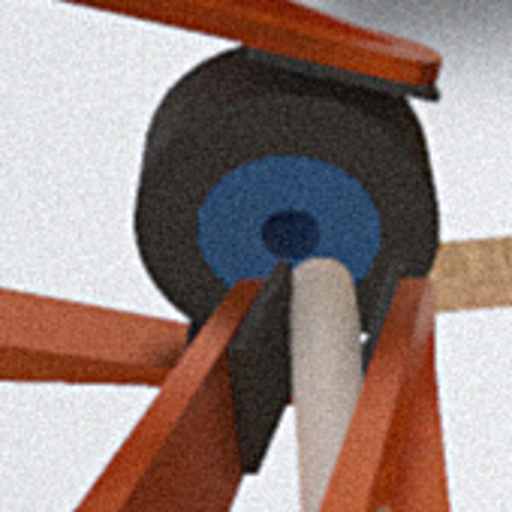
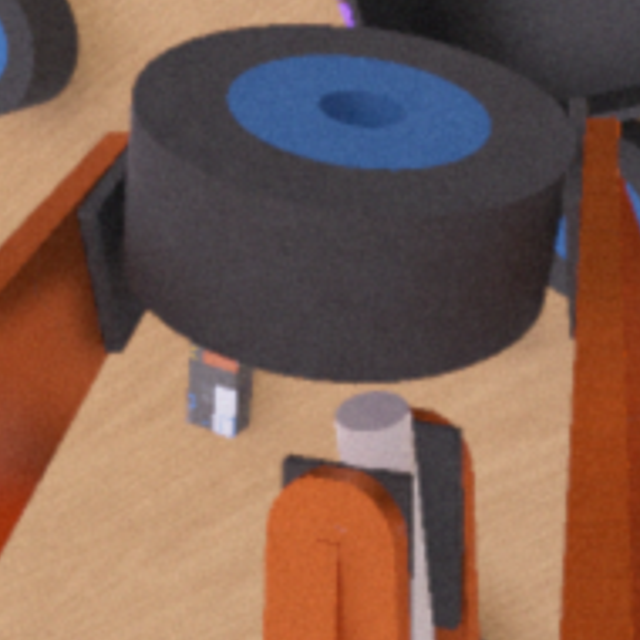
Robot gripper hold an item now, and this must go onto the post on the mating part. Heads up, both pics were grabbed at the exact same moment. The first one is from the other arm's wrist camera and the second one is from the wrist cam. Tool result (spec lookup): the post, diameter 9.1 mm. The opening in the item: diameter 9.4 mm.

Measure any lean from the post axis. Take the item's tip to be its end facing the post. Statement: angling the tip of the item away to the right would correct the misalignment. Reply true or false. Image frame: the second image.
true
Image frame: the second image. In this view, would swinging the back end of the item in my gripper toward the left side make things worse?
No
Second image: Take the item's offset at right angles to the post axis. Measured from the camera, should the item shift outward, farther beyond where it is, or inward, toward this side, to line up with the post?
Outward
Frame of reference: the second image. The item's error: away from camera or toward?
Toward the camera.
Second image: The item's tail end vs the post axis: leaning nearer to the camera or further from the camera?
nearer
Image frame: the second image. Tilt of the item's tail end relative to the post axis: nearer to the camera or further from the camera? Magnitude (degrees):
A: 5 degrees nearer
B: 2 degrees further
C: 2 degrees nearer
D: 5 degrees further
A
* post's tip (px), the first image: (320, 288)
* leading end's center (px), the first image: (290, 234)
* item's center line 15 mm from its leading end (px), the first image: (290, 185)
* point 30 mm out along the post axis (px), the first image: (313, 218)
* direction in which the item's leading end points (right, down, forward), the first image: [0.18, 0.60, -0.78]
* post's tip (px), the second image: (372, 410)
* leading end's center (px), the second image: (341, 266)
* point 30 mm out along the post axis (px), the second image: (346, 191)
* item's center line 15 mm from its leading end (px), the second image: (356, 151)
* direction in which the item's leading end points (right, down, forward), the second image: [-0.20, 0.88, 0.43]
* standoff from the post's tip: 22.2 mm
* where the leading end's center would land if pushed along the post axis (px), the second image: (361, 427)
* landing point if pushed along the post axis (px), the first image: (294, 288)
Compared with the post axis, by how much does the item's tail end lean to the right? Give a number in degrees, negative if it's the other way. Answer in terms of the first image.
2
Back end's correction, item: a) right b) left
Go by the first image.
b
